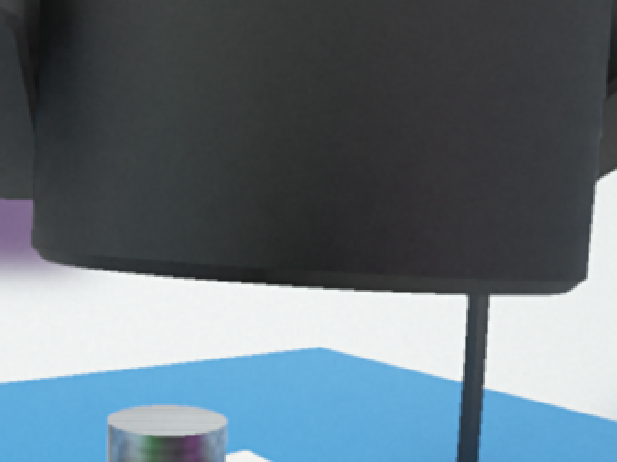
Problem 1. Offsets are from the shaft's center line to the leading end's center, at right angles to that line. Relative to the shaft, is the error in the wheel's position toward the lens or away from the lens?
Away from the lens

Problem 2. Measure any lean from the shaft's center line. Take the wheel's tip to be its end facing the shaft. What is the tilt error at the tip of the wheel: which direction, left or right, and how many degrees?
Left, 2°

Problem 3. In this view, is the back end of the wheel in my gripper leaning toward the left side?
No

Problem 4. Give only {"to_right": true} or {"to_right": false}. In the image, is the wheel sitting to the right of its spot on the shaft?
{"to_right": true}

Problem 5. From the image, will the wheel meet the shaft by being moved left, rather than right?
Yes

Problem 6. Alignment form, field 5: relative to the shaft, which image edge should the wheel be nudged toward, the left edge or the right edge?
Left edge
